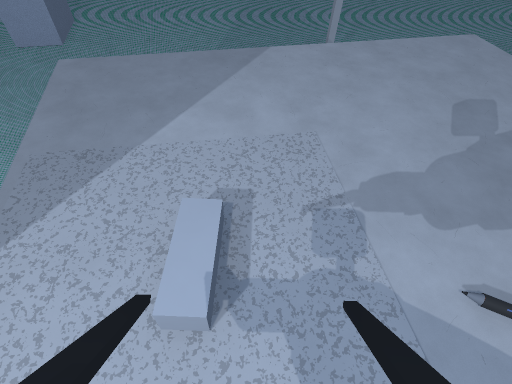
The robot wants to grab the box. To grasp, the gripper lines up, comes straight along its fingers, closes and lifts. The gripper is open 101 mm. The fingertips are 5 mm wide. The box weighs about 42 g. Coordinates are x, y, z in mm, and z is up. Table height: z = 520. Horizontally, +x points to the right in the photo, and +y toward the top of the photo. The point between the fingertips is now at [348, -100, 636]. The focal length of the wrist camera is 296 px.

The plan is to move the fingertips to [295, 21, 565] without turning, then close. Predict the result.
The fingers miss it, and close on air.

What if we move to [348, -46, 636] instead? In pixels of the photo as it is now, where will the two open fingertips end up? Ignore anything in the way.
[170, 214] and [326, 220]
